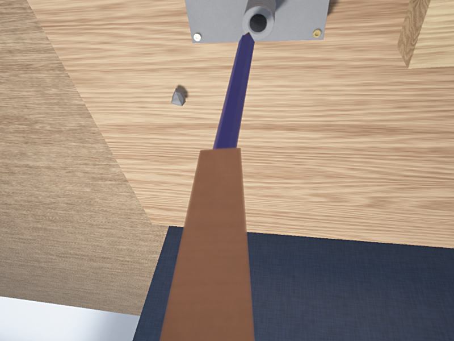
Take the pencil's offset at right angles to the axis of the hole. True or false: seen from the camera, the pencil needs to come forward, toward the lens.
True

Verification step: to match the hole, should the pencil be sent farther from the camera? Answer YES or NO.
NO

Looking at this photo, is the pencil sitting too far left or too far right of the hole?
It's sitting too far left.
